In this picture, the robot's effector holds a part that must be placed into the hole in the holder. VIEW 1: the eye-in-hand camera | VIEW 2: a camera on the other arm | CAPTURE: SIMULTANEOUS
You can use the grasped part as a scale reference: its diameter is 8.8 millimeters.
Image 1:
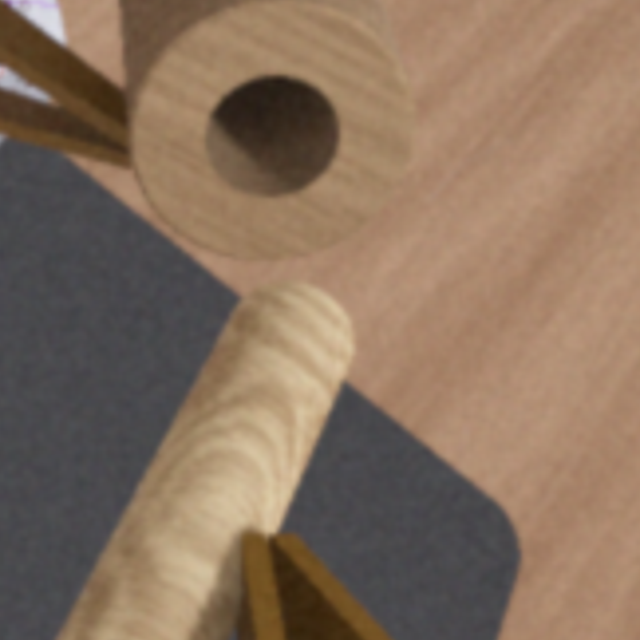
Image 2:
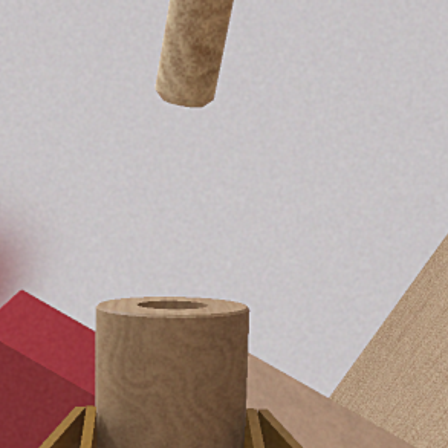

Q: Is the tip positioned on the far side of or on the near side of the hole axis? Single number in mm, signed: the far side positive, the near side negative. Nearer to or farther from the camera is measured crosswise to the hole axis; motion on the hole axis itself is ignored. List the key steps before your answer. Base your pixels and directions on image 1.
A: Image 1: tip at (295, 328), hole at (272, 137)
Image 2: tip at (183, 102), hole at (172, 304)
Let g be the gap along the axis, d the offset away from image 1's camera, and s the offset to the right in image 1
s ≈ -1.0 mm
In image 1 it looks 13.5 mm out along the axis: 0.44 g + 0.9 d + 0.01 s = 13.5
In image 2 it looks 29.5 mm out along the axis: 0.99 g + 0.08 d + 0.09 s = 29.5
Solving: g = 29.9 mm, d = 0.4 mm
Answer: 0.4
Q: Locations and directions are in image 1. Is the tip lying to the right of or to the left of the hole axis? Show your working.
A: Tip at (295, 328), hole at (272, 137)
Gap along the axis ≈ 29.8 mm
Pushed straight in, it lands at (261, 144)
Its miss has a component of 11.8 px left
Scale that way ≈ 12.34 px/mm
Offset = 11.8 / 12.34 = 1.0 mm
Answer: left
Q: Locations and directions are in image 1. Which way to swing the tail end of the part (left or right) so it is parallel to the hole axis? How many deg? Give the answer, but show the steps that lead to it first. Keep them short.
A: Tip at (295, 328)
30 mm back along its center line: (178, 569)
If it were straight, that would be at (344, 586)
The difference has a component of 159.7 px left
At about 17.0 px/mm, that's 159.7 / 17.0 = 9.4 mm
Its tail end leans asin(9.4 / 30) = 18° that way, so its tip points right
Answer: 18° right
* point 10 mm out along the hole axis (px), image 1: (283, 192)
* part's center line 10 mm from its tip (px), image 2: (196, 30)
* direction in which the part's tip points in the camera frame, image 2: [-0.16, 0.87, 0.46]
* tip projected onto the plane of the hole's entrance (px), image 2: (179, 305)
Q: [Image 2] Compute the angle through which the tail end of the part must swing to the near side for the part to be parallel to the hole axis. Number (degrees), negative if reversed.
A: -16
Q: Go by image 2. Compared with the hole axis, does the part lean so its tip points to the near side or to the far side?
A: far side
